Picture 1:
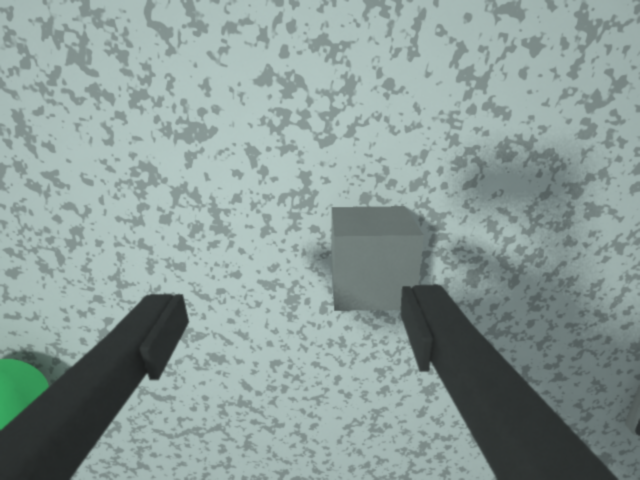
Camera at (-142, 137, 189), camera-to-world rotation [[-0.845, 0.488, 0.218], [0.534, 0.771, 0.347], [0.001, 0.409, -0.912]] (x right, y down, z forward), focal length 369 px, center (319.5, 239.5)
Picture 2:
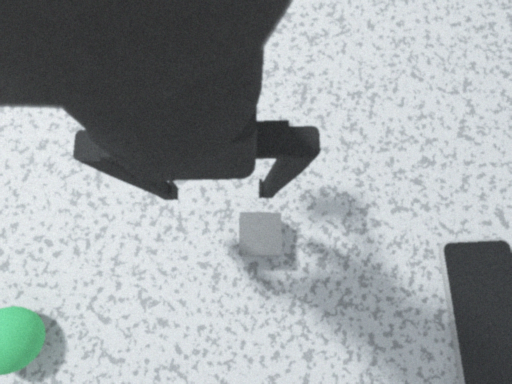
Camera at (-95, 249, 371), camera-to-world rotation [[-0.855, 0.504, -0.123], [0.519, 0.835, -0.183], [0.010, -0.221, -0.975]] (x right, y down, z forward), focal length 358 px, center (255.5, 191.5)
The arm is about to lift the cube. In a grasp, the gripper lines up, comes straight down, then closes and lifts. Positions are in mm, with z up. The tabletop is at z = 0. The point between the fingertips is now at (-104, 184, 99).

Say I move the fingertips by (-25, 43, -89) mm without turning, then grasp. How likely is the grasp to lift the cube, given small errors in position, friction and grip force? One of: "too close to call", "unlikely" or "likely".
too close to call

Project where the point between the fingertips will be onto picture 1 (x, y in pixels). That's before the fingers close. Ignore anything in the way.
(388, 245)

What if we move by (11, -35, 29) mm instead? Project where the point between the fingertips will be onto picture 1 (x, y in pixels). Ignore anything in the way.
(132, 284)

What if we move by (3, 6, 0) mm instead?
(295, 323)
